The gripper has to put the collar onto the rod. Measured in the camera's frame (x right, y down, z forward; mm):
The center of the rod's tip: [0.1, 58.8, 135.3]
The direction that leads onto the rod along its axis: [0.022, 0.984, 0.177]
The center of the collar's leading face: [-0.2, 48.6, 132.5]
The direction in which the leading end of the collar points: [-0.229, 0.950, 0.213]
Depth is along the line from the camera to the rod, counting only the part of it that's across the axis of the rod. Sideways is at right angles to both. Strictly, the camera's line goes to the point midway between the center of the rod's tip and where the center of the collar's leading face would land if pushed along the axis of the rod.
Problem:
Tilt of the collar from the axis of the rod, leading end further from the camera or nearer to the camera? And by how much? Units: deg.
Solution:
Further, 3 degrees

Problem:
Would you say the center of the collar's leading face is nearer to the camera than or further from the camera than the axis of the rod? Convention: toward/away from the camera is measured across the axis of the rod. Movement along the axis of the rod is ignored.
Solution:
Nearer

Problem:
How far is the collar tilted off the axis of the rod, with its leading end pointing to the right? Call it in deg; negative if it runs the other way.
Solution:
-14
